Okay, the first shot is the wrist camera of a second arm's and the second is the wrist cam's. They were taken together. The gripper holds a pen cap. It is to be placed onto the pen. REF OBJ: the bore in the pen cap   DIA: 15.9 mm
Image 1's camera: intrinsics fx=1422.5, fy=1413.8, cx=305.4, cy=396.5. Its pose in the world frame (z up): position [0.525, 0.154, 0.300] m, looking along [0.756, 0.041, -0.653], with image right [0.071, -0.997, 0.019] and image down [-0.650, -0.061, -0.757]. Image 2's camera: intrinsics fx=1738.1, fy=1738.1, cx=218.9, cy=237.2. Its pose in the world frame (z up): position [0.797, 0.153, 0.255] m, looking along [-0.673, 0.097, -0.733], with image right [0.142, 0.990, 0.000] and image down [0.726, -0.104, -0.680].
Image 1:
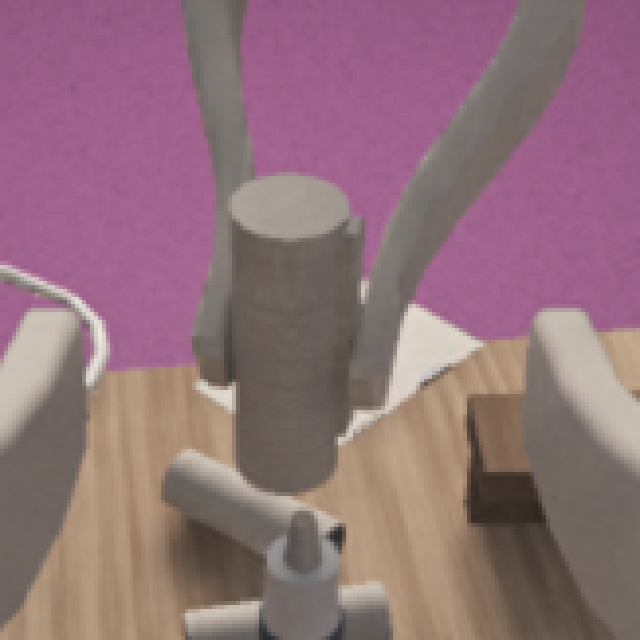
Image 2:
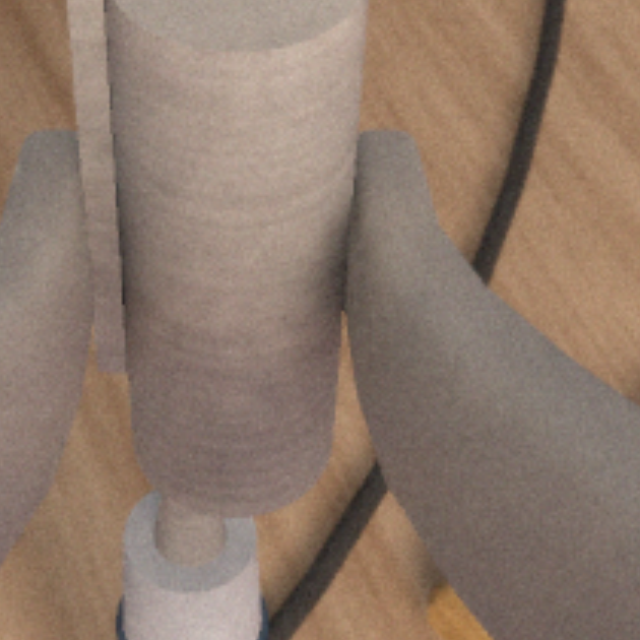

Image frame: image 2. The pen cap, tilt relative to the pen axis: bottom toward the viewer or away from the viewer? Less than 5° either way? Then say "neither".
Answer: neither
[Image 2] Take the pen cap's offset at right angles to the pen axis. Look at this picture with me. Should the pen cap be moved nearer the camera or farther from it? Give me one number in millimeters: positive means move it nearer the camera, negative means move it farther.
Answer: -3 mm
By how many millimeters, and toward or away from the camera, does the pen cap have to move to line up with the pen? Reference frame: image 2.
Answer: 3 mm away from the camera.
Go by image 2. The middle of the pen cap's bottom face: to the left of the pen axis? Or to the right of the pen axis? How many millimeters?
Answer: 4 mm right
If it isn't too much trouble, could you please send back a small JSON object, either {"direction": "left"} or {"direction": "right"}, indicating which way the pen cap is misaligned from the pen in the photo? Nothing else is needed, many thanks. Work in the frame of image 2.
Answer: {"direction": "right"}
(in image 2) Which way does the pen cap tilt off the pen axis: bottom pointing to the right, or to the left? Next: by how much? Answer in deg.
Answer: 0.0°
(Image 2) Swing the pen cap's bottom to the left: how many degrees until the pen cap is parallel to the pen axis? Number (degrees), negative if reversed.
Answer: 0.0
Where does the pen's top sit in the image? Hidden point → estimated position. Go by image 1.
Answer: (303, 518)
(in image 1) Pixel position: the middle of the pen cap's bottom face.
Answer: (285, 460)
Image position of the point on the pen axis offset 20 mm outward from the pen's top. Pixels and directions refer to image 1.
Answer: (306, 435)
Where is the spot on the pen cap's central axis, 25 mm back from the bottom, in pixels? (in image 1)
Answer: (287, 349)
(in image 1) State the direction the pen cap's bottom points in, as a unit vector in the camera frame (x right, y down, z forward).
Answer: [-0.02, 0.76, 0.65]
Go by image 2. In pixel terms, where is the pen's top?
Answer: (188, 474)
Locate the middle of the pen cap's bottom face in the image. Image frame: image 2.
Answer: (232, 435)
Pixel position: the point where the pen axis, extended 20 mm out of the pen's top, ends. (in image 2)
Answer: (186, 340)
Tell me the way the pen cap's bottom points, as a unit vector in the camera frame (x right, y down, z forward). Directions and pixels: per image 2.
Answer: [0.00, 0.68, 0.73]
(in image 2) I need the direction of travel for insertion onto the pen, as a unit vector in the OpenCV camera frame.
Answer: [0.00, 0.68, 0.73]
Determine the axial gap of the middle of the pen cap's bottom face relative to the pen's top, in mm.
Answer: 10
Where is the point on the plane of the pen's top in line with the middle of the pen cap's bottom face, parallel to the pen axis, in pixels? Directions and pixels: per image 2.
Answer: (232, 501)
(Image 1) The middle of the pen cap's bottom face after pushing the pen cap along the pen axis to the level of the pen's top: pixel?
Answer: (285, 502)
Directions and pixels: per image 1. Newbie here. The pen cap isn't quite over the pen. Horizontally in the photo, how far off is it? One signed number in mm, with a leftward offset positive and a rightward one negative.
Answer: +3 mm
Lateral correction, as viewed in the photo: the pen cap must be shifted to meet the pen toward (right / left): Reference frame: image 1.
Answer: Right
